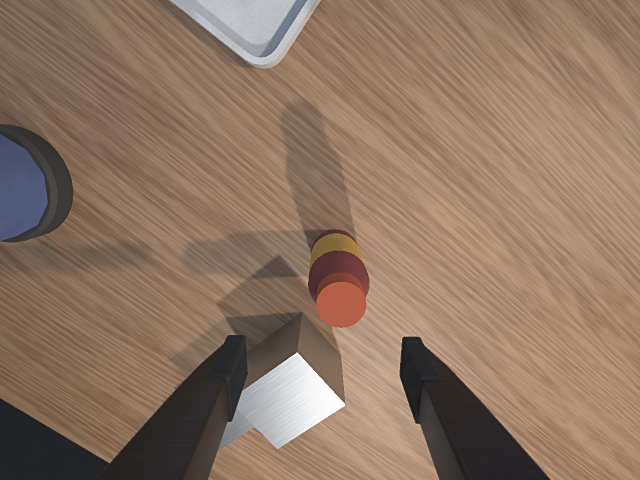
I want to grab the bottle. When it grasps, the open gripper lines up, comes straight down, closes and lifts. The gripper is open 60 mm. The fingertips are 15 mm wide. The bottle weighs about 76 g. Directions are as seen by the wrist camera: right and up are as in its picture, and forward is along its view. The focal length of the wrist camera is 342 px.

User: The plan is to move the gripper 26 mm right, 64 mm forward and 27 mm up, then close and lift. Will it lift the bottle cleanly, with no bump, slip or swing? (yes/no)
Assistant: no

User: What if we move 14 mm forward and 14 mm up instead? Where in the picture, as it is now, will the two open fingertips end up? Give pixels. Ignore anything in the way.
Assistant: (253, 311) and (392, 313)

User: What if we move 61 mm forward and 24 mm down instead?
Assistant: (269, 360) and (375, 361)

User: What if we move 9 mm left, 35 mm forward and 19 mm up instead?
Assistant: (243, 292) and (365, 293)

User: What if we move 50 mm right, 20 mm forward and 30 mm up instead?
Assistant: (367, 274) and (500, 275)

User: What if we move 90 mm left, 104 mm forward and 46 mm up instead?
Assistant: (149, 239) and (235, 240)

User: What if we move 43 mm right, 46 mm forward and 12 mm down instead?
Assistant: (346, 348) and (460, 349)

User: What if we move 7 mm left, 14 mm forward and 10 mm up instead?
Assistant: (237, 321) and (376, 322)
